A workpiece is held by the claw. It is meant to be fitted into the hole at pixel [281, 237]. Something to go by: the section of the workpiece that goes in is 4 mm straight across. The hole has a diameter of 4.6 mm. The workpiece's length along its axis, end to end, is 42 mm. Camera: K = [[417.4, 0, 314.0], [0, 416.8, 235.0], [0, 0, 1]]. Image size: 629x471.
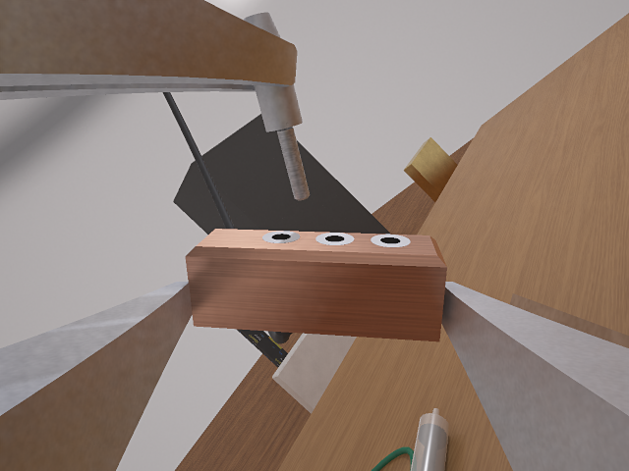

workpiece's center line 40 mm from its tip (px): (259,26)
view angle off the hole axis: 71°
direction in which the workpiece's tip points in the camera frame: [0.23, 0.91, 0.34]
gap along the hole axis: 7.7 mm
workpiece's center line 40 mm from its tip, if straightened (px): (299,21)
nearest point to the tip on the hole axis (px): (279,206)
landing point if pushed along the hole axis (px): (303,227)

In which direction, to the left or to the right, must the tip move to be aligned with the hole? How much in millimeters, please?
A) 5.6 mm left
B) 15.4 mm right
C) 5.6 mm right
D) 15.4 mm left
A

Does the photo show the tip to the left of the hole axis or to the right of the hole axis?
right

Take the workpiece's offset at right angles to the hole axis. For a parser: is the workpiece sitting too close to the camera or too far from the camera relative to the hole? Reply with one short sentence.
It is too far from the camera.

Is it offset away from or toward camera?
Away

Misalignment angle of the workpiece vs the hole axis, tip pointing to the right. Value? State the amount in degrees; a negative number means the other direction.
+13

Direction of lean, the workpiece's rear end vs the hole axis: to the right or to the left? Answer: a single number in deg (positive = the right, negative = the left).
-13
